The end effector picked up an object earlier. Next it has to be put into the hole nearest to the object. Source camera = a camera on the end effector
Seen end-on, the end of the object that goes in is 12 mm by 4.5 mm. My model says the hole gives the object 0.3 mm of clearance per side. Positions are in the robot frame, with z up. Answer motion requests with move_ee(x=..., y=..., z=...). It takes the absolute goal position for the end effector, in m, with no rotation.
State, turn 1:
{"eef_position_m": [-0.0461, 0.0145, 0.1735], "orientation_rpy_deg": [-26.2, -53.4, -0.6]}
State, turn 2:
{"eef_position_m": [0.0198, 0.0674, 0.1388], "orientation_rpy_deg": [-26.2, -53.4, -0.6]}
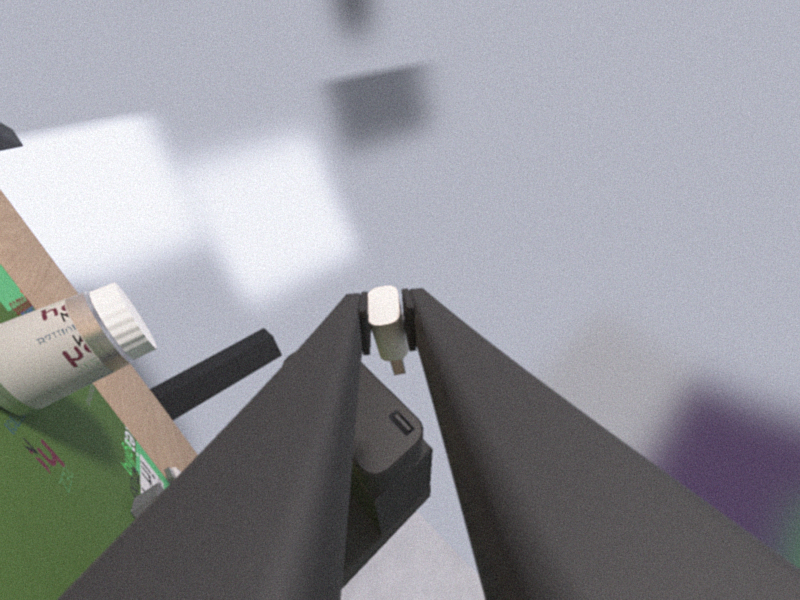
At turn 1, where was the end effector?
[-0.0461, 0.0145, 0.1735]
